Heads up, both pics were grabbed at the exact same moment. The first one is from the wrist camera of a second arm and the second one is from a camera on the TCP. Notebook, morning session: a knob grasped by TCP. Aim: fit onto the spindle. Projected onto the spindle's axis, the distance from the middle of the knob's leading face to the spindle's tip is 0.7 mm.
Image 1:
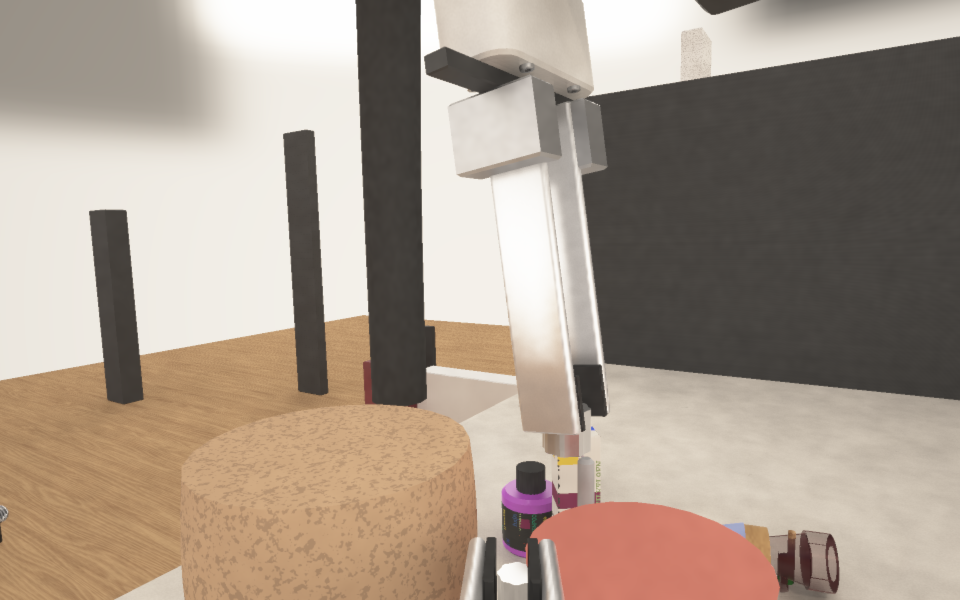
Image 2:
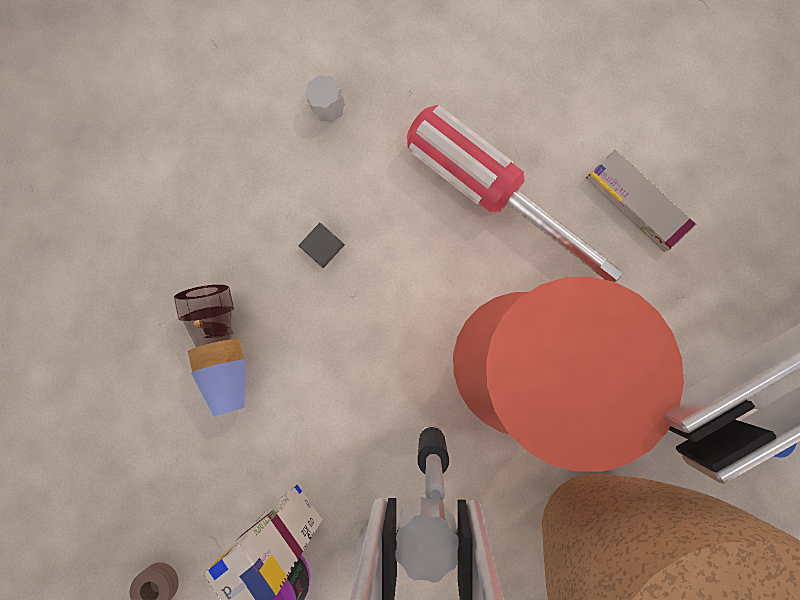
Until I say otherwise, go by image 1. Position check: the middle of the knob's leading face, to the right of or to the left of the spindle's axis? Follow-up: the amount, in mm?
Left, 6.9 mm
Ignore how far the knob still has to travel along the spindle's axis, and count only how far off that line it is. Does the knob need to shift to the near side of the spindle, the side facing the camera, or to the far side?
near
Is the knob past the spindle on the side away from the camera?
Yes
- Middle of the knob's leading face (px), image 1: (566, 448)
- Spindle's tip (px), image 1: (585, 458)
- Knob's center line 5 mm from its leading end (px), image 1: (566, 435)
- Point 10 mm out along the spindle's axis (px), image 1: (585, 430)
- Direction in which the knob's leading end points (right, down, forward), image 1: [0.02, 0.99, 0.11]
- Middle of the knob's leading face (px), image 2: (427, 526)
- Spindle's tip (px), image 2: (435, 494)
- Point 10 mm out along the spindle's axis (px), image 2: (436, 506)
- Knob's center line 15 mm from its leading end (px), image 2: (427, 547)
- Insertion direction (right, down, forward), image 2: [0.06, 0.10, 0.99]
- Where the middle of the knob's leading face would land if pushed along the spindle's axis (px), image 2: (427, 525)
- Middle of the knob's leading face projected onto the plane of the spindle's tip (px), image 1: (566, 450)
